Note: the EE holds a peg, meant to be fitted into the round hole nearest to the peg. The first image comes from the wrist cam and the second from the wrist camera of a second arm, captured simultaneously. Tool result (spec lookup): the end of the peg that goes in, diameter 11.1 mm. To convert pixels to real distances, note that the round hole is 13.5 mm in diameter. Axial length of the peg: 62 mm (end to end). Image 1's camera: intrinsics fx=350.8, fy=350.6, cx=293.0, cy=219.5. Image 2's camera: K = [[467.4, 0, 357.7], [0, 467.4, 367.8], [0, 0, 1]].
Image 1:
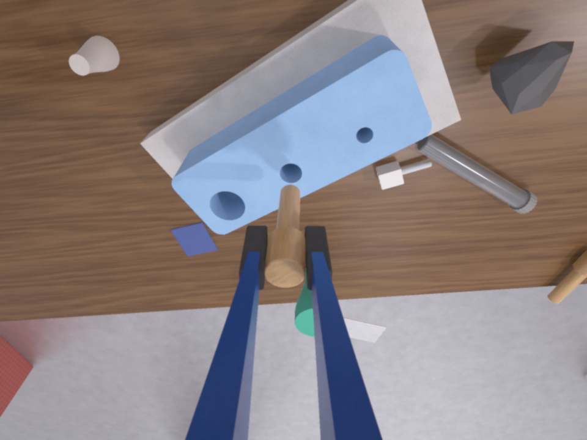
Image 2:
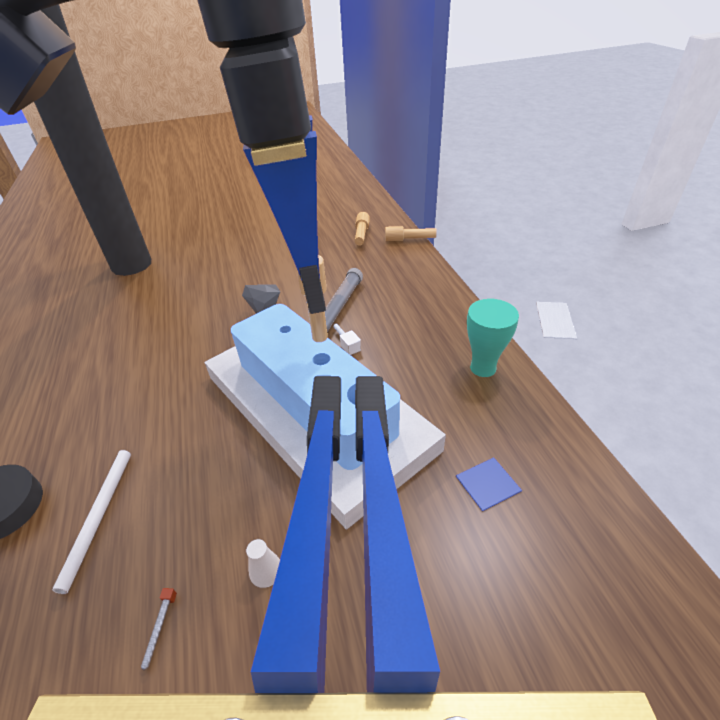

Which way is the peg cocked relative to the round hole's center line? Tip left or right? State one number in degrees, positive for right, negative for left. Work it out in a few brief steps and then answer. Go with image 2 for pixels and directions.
Tip at (319, 337)
20 mm back along its center line: (316, 314)
If it were straight, that would be at (316, 314)
The difference has a component of 0.1 px right
At about 1.47 px/mm, that's 0.1 / 1.47 = 0.1 mm
Its rear end leans asin(0.1 / 20) = 0° that way
Answer: 0
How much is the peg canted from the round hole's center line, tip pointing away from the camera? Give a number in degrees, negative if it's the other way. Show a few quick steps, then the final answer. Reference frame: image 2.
Tip at (319, 337)
20 mm back along its center line: (316, 314)
If it were straight, that would be at (316, 314)
The difference has a component of 0.0 px away from the camera
At about 0.88 px/mm, that's 0.0 / 0.88 = 0.0 mm
Its rear end leans asin(0.0 / 20) = 0° that way
Answer: 0
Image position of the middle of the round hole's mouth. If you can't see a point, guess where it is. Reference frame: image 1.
(290, 173)
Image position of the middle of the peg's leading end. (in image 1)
(290, 193)
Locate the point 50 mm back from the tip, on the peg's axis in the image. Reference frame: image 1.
(286, 254)
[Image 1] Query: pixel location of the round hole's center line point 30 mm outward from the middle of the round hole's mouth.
(288, 201)
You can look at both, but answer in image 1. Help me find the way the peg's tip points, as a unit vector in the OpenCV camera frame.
[0.03, -0.60, 0.80]
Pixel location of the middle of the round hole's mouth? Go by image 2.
(321, 359)
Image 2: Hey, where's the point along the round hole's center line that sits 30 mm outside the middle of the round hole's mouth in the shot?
(316, 327)
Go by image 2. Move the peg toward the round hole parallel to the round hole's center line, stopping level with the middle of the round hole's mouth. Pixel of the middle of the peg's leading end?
(322, 358)
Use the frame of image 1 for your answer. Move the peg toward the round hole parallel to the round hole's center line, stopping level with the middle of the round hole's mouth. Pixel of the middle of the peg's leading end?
(291, 174)
